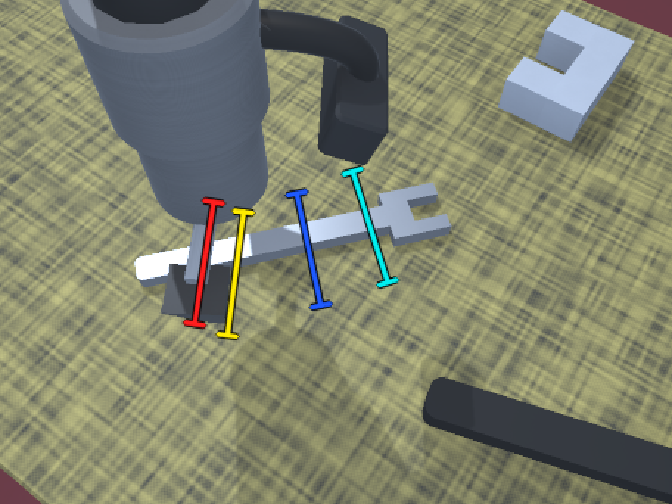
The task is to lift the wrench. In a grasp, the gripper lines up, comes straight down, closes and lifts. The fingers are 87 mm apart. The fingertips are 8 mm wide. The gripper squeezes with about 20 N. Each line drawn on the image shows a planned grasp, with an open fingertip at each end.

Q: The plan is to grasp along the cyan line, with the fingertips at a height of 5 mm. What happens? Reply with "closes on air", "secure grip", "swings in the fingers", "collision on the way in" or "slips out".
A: secure grip
